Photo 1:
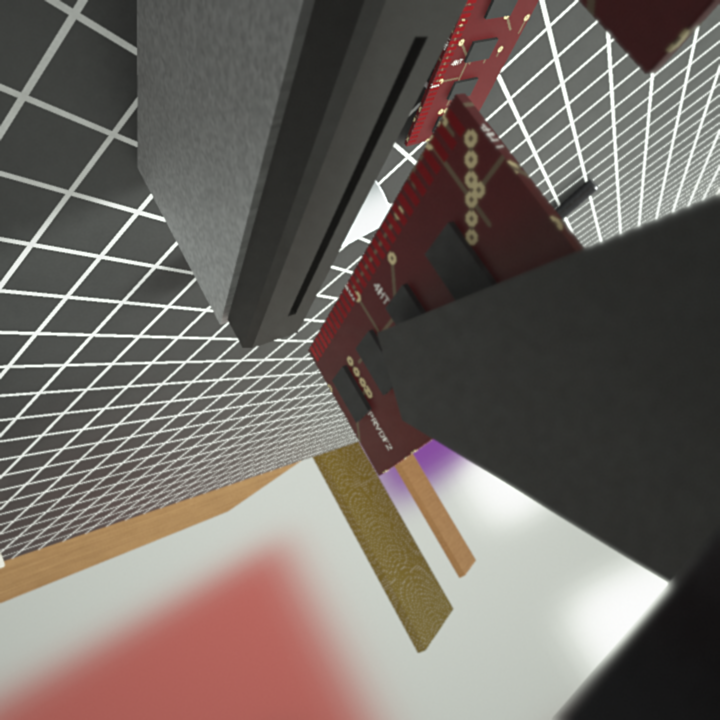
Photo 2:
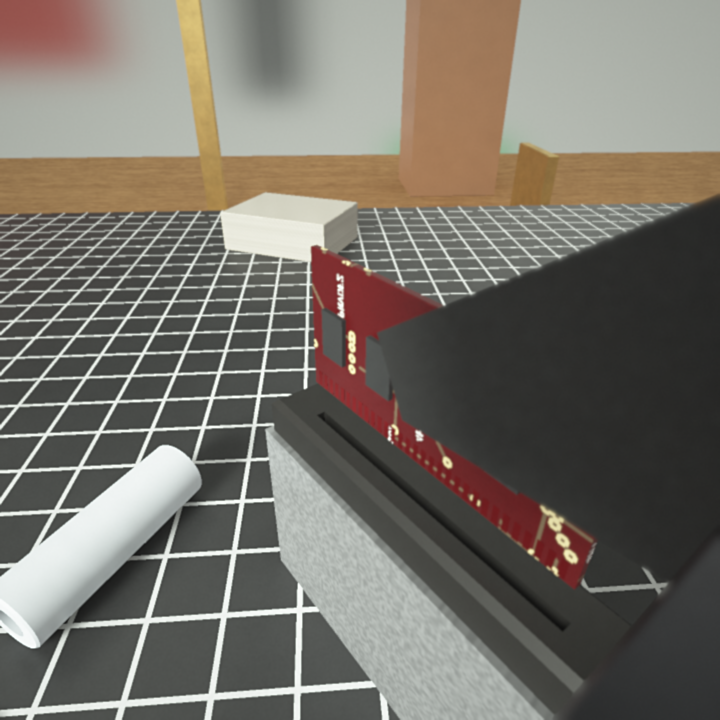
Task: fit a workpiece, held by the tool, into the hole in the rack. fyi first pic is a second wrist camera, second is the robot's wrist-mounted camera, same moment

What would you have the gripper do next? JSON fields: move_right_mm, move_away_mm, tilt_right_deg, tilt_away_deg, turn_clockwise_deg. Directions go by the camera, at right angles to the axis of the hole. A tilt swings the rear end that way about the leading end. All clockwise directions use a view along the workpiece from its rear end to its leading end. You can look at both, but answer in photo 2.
{"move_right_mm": 0.2, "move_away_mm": -0.2, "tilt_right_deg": 0, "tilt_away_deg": 0, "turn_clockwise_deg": 0}
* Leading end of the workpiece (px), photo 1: (362, 259)
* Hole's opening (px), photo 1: (337, 217)
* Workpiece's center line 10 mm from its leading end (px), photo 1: (392, 306)
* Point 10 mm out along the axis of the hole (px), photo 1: (365, 262)
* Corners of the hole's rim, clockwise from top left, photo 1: (412, 41), (425, 41), (296, 312), (287, 315)
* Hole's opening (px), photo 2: (416, 496)
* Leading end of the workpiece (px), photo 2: (418, 460)
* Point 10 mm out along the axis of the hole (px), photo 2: (419, 457)
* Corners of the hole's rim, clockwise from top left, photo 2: (318, 416), (325, 412), (567, 620), (559, 628)
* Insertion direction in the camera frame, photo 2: [0.00, 0.85, 0.53]
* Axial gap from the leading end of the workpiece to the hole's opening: 9 mm
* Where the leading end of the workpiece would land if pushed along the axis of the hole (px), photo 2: (415, 495)
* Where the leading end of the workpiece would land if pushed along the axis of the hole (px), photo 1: (336, 218)
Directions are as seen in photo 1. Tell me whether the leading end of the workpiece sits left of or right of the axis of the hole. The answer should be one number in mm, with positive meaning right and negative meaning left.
0
